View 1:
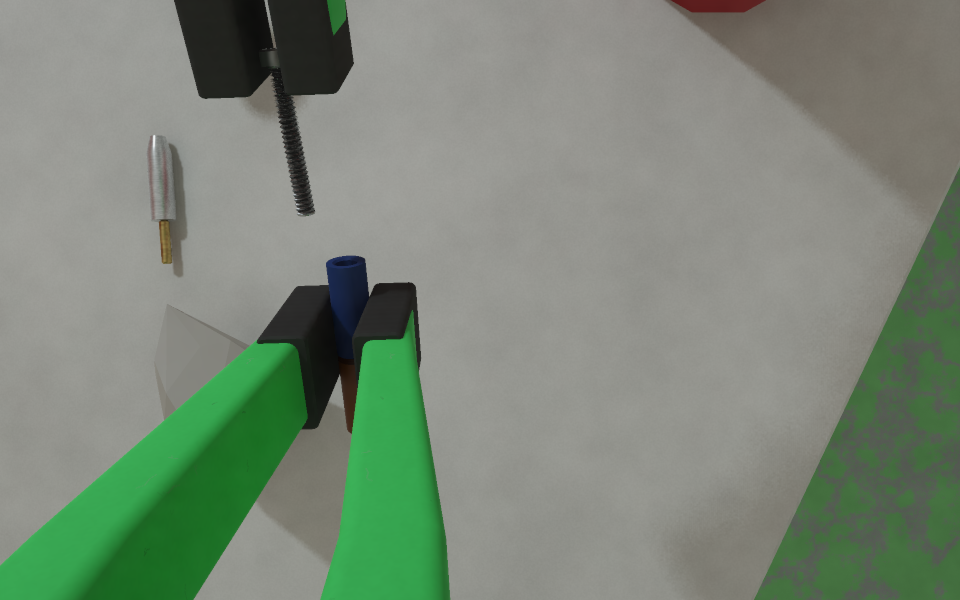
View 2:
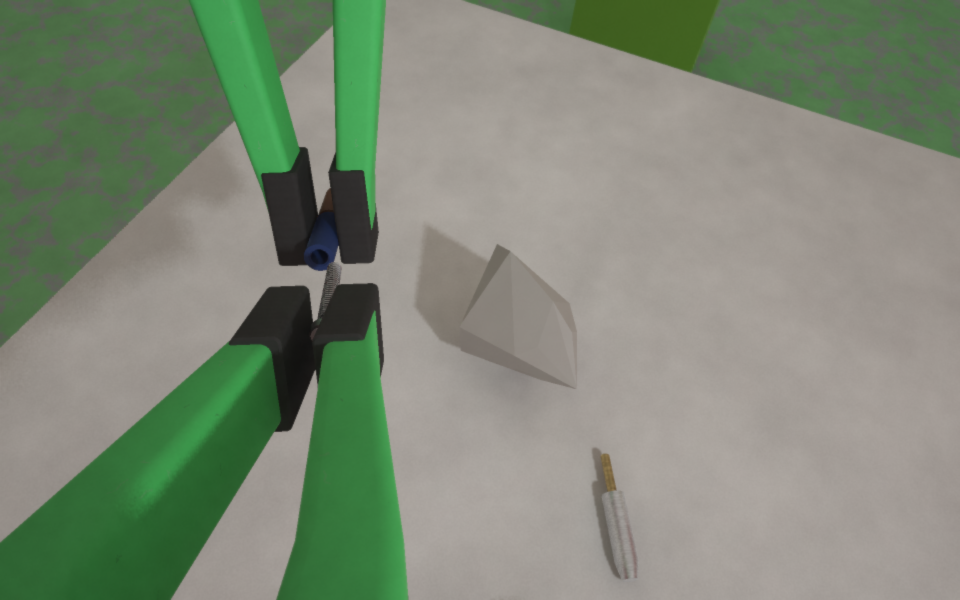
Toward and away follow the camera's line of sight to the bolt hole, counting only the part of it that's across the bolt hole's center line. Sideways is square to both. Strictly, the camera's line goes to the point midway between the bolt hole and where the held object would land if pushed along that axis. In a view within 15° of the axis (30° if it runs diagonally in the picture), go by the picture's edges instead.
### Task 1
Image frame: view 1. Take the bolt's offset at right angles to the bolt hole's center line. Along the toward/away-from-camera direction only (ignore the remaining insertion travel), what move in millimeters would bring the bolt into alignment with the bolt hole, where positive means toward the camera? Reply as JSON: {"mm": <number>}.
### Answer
{"mm": -1.5}
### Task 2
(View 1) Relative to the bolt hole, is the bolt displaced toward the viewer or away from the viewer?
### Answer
Toward the viewer
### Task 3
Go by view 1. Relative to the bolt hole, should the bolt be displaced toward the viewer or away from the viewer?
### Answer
Away from the viewer
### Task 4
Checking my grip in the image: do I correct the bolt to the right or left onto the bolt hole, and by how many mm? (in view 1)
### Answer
Right, 7.0 mm
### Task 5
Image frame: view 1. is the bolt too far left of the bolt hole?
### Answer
yes
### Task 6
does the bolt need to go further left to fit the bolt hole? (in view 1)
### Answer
no
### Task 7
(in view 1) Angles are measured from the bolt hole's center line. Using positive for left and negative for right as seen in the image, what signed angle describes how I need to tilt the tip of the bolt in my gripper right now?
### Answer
3°
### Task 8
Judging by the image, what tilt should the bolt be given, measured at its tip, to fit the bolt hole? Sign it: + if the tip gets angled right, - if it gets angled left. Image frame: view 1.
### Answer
-3°
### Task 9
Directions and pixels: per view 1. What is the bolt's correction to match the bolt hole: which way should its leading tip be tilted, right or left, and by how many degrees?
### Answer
Left, 3 degrees
